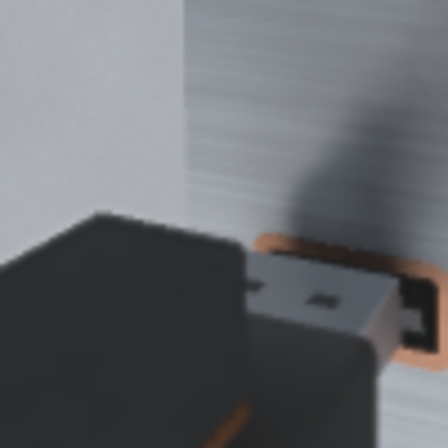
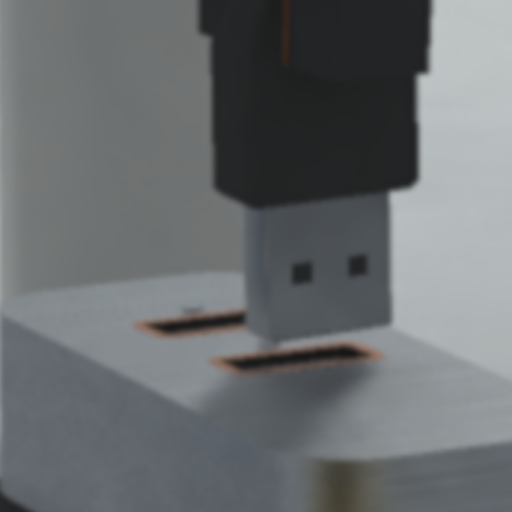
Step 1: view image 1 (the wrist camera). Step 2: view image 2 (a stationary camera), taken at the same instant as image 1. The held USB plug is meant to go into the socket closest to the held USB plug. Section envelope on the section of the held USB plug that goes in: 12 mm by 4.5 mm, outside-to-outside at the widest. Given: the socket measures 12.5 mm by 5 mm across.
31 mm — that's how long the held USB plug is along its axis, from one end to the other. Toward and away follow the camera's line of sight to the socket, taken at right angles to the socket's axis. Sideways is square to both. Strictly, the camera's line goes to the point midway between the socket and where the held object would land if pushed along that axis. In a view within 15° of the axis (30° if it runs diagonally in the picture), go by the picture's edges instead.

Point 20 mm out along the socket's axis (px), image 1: (234, 442)
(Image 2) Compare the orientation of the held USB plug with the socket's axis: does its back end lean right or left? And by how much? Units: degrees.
0.6 deg left
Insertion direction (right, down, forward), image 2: [0.02, 0.99, 0.13]
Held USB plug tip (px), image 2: (319, 329)
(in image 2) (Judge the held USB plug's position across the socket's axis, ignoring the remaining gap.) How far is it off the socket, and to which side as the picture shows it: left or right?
2 mm to the right
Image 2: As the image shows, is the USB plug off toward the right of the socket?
Yes
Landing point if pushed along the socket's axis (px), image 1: (328, 279)
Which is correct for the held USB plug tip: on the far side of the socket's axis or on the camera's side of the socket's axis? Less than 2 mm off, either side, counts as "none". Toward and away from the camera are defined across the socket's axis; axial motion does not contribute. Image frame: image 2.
none
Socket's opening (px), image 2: (297, 358)
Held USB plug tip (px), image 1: (315, 294)
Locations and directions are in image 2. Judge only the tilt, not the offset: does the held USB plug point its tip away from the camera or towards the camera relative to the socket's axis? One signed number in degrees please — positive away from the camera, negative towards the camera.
1.4
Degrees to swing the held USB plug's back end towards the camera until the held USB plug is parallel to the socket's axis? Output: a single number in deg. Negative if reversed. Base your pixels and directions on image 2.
-1.4
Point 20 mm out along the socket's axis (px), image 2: (295, 126)
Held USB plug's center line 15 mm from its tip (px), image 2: (315, 156)
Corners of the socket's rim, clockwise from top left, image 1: (265, 246), (438, 280), (440, 356), (267, 317)
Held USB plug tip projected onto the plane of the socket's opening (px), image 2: (319, 359)
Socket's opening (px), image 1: (350, 299)
